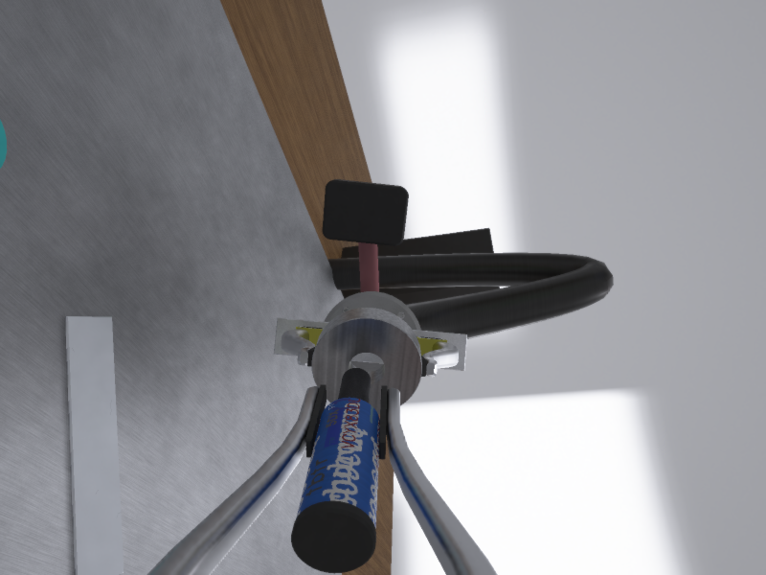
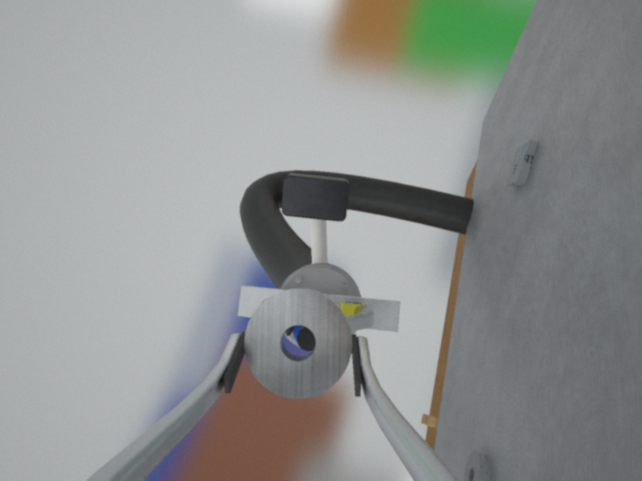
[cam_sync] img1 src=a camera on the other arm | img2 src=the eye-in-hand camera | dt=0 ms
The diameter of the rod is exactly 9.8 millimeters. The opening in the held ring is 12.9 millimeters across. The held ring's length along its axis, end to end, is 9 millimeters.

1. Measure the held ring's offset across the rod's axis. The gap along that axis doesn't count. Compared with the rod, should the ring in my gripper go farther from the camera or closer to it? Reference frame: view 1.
It should go farther from the camera.

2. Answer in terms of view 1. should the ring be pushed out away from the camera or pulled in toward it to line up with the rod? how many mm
pushed out away from the camera, 1.1 mm

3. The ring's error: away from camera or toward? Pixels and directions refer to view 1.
Toward the camera.

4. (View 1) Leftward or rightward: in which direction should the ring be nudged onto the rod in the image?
Leftward
